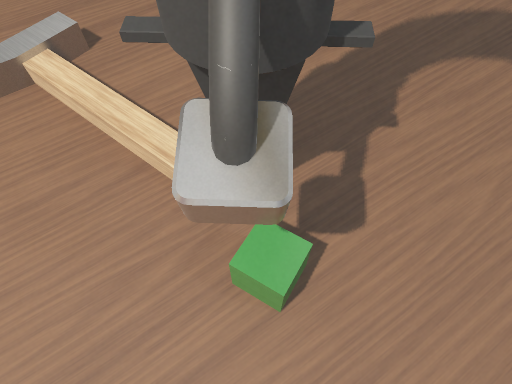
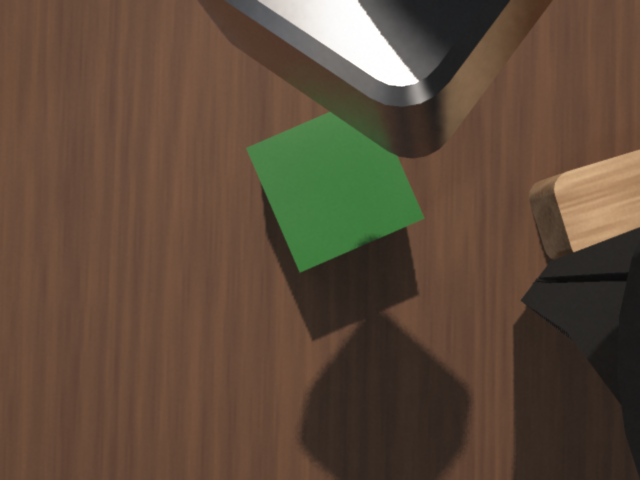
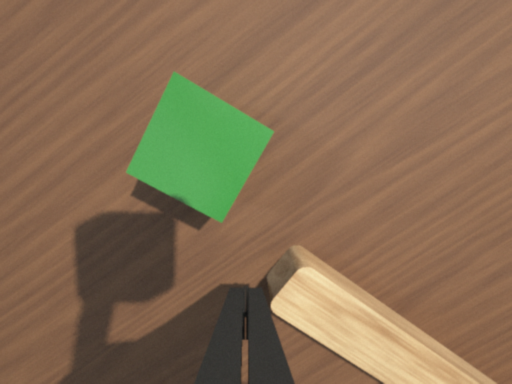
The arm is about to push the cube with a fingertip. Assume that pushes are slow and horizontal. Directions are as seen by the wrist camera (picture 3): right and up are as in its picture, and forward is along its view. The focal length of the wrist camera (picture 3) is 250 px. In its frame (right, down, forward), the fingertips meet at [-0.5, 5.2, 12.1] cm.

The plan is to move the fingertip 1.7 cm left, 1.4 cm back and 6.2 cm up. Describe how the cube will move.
It slides along with almost no turn.
